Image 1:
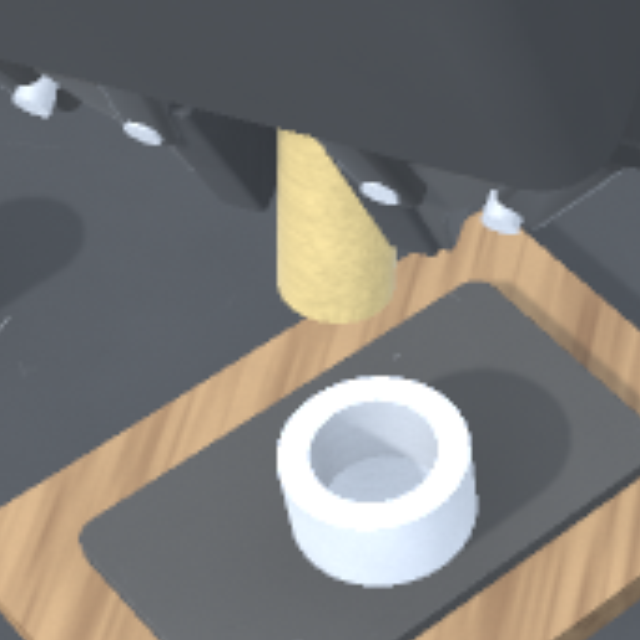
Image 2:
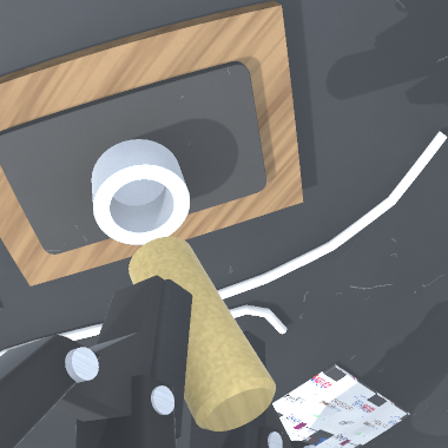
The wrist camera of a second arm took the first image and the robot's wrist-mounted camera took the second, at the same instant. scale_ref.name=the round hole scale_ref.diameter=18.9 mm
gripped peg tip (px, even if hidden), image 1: [336, 289]
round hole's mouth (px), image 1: [373, 451]
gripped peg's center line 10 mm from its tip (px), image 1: [337, 235]
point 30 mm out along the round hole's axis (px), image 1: [349, 318]
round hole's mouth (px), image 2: [142, 207]
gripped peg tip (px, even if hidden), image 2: [159, 260]
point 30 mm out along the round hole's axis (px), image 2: [158, 279]
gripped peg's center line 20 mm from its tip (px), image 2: [190, 321]
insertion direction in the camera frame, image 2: [-0.30, -0.51, 0.80]
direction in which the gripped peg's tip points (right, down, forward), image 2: [-0.45, -0.49, 0.75]
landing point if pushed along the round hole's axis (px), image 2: [143, 189]
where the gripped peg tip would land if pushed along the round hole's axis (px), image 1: [361, 421]
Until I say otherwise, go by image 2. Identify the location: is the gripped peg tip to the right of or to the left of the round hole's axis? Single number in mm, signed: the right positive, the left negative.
+1.4
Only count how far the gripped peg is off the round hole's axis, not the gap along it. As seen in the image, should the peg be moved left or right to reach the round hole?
Left
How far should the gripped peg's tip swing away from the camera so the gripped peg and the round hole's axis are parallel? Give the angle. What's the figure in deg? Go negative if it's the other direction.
+1
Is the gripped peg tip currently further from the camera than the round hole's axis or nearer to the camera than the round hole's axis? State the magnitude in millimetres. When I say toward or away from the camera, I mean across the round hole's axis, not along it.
5.8 mm nearer
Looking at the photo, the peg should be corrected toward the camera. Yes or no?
No
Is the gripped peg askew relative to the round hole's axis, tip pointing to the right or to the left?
left
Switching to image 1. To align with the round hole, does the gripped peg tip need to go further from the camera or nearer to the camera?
nearer
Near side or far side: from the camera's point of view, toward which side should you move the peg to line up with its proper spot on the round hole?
Near side
